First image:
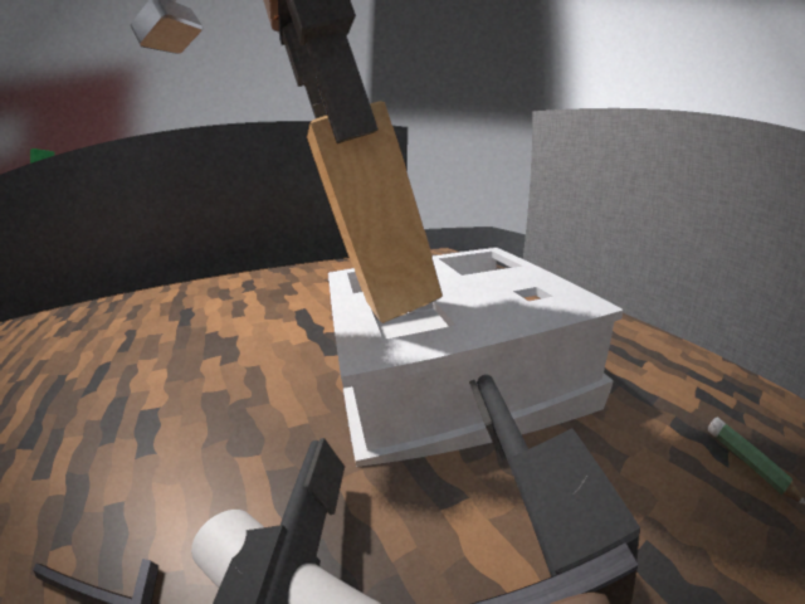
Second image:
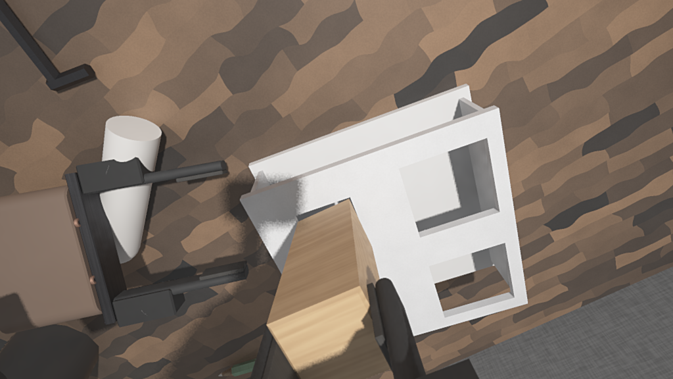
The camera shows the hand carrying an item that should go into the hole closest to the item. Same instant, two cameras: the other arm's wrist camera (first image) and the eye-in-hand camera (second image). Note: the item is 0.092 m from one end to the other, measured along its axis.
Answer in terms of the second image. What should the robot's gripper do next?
Tilt the item's back end 12° farther from the camera, pivoting on its leading end. Turn it 5° clockwise, as seen from its back end. Shift the item 2 mm left and 3 mm farther from the camera. Then guide it straight in.
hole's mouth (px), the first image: [410, 317]
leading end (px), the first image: [402, 301]
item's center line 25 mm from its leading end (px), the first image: [387, 254]
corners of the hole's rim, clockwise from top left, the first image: [371, 310], [432, 299], [455, 324], [382, 339]
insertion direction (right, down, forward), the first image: [0.09, 0.92, 0.39]
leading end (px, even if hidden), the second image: [335, 233]
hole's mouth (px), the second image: [332, 230]
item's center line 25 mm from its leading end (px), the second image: [335, 253]
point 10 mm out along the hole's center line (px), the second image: [332, 240]
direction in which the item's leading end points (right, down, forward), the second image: [0.00, -0.26, 0.97]
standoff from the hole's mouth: 8 mm
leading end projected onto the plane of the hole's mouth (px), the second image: [334, 226]
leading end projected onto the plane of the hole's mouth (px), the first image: [404, 315]
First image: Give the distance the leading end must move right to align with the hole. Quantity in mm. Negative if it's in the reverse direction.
3
